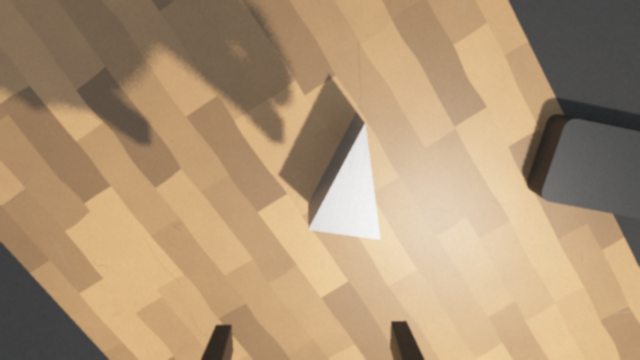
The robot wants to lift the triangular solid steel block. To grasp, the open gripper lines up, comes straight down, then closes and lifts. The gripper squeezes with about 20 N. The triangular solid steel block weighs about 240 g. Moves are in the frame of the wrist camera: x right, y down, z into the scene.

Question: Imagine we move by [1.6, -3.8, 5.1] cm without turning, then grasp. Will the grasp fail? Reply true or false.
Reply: true

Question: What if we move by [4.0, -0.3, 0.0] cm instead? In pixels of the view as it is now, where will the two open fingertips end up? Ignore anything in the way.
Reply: [360, 329] and [517, 326]

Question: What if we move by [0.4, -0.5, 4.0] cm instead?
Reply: [260, 292] and [384, 289]

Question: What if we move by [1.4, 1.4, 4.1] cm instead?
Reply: [285, 337] and [408, 335]

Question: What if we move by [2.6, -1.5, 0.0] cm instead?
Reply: [313, 289] and [471, 286]
